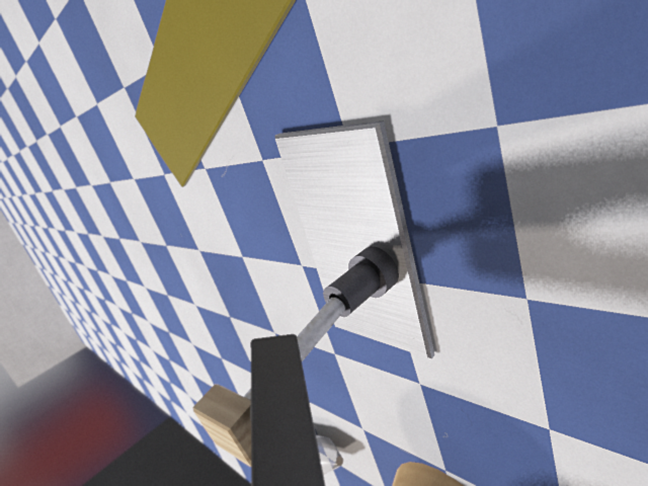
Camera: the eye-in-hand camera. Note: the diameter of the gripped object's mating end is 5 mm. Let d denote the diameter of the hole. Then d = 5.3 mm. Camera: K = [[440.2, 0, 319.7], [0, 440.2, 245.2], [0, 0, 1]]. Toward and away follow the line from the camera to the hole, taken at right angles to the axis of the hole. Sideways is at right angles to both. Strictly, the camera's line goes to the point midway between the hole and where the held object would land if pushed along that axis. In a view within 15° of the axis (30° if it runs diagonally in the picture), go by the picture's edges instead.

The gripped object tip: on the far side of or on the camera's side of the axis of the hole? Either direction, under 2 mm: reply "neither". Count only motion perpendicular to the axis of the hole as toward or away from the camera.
neither

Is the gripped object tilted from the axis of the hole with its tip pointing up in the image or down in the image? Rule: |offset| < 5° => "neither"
Up

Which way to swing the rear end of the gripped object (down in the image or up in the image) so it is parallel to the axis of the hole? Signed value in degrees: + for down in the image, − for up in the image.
-8

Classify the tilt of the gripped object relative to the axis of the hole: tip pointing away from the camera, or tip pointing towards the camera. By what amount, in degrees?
1° away
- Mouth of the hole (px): (336, 301)
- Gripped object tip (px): (337, 304)
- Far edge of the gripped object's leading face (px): (334, 307)
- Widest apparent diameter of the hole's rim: 20 px
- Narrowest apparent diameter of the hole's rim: 11 px
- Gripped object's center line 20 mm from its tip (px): (291, 358)
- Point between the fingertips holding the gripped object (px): (276, 369)
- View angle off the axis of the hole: 58°
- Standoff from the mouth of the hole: 0.5 mm
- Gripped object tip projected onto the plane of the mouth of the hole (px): (339, 303)
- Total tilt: 8°
